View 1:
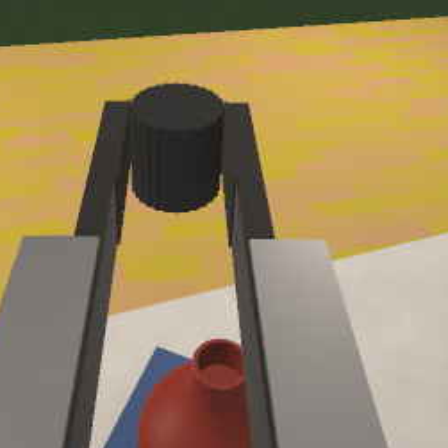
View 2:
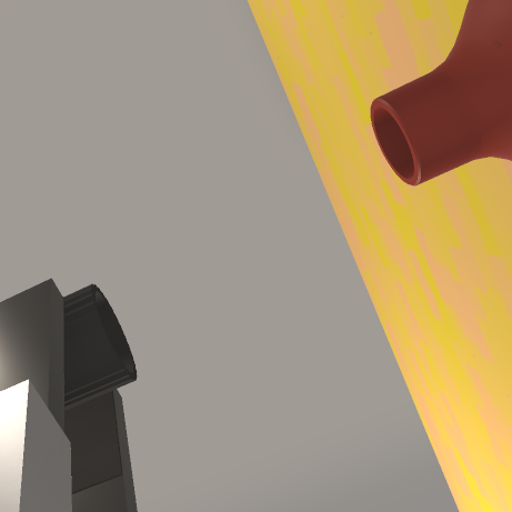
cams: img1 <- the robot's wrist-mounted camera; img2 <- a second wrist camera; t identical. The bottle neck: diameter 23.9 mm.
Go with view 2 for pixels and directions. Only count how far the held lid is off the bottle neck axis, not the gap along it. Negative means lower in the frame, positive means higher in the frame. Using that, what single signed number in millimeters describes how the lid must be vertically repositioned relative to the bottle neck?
+15.3 mm

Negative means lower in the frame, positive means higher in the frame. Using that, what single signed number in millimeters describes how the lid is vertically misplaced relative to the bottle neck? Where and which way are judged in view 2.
-15.3 mm

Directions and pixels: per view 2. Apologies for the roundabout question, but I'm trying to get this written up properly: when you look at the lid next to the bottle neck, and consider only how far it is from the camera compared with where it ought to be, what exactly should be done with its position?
Move it closer to the camera
